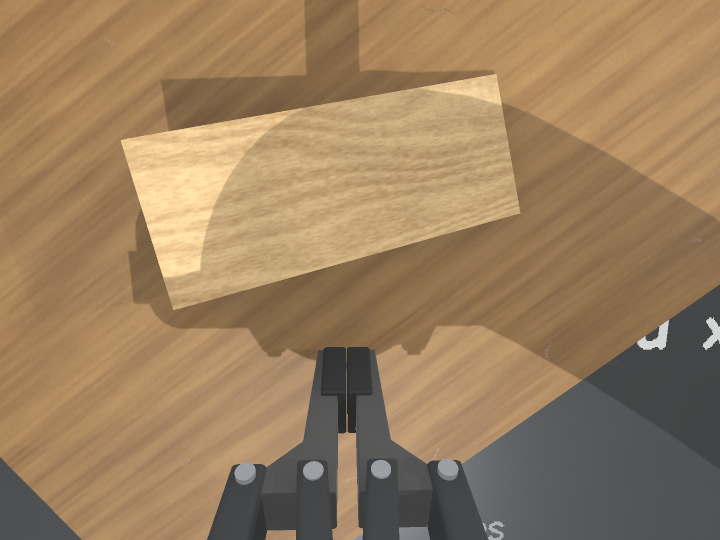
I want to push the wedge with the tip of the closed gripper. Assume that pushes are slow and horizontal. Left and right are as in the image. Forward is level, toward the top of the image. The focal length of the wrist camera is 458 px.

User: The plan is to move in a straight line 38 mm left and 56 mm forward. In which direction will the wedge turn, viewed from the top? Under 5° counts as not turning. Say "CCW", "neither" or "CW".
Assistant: CW
